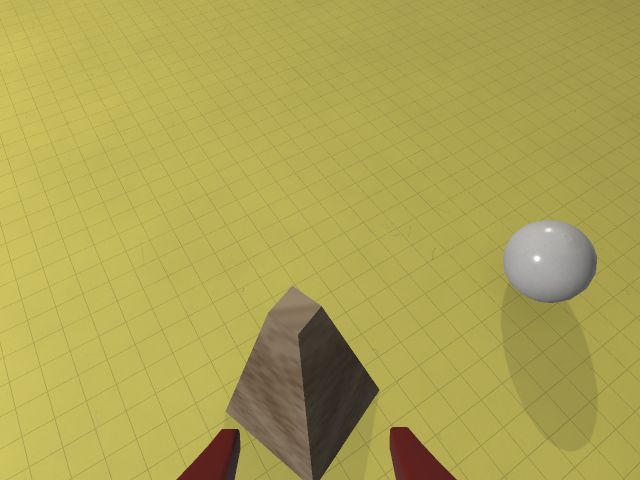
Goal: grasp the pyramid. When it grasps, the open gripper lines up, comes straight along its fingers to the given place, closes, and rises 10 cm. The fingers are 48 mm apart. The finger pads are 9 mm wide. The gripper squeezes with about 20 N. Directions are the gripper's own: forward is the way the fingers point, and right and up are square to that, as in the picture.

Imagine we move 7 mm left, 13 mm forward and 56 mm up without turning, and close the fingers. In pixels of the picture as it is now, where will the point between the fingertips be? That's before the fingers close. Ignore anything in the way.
[291, 260]

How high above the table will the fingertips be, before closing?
64 mm

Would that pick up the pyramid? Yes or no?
Yes

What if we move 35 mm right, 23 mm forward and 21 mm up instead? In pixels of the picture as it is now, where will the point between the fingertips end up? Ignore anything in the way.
[412, 341]

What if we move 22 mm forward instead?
[314, 394]

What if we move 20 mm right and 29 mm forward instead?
[367, 382]
